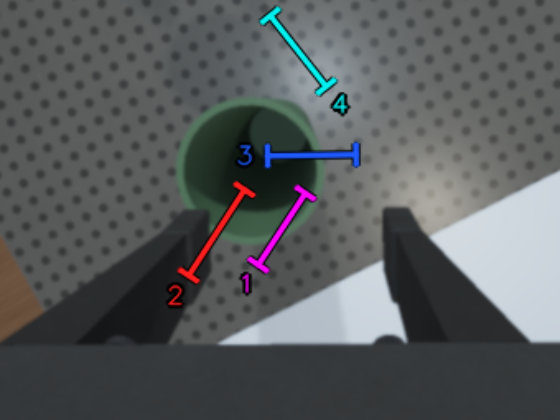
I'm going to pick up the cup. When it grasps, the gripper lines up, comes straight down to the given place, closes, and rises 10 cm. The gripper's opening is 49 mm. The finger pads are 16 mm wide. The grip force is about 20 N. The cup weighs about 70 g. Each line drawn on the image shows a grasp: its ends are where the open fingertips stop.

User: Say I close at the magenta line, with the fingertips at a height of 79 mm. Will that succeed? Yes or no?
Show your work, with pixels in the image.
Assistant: Open fingertips: (258, 264) and (305, 193)
Way in: a finger hits the cup at (308, 202).
Answer: No
